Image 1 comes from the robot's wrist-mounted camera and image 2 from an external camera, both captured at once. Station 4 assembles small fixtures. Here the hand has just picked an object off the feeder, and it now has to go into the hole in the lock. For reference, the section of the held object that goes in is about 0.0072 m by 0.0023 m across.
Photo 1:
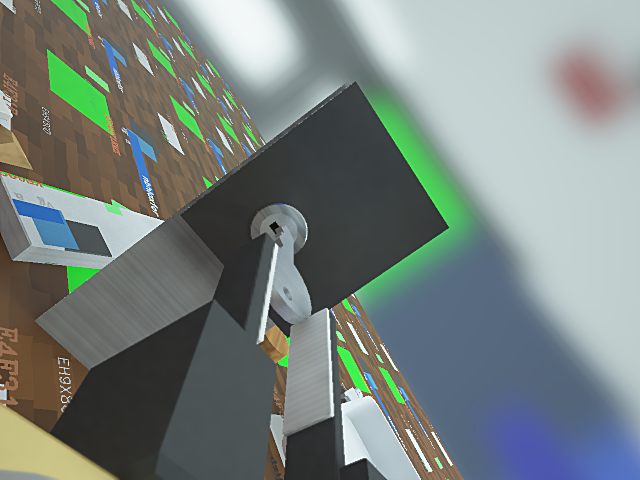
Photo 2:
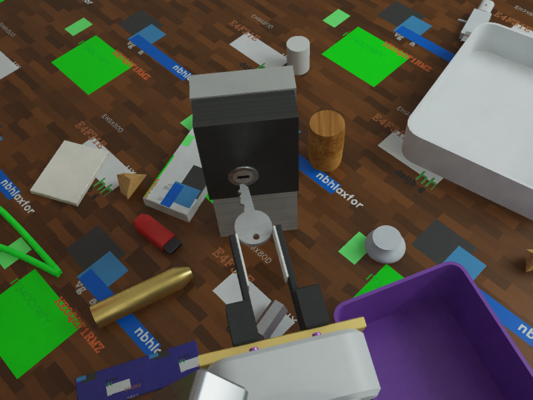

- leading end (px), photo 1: (284, 228)
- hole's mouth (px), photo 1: (278, 232)
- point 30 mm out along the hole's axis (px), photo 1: (274, 260)
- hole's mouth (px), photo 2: (243, 177)
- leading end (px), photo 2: (241, 185)
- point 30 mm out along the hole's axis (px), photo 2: (246, 216)
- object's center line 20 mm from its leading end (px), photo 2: (249, 212)
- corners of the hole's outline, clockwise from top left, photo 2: (237, 176), (249, 175), (249, 177), (237, 178)
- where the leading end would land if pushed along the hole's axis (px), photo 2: (240, 173)
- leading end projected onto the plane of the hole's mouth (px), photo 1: (284, 222)

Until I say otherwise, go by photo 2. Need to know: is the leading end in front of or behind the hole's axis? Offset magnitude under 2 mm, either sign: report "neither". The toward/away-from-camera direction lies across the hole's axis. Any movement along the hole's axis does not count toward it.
in front

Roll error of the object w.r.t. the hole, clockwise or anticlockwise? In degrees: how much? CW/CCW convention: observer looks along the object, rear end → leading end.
3 degrees clockwise

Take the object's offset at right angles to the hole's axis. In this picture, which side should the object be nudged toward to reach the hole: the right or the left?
It should be nudged toward the right.

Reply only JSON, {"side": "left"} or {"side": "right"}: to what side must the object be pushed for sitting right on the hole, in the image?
{"side": "right"}

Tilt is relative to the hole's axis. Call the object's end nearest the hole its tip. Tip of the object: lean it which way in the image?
Right

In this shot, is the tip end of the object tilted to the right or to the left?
It's tilted to the left.

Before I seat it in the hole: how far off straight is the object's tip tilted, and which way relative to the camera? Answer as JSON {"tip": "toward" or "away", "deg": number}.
{"tip": "toward", "deg": 6}

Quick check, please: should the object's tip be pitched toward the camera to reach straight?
No

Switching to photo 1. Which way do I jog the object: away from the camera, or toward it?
away

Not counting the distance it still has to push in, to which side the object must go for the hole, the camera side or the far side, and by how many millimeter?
To the far side, 3.8 mm.
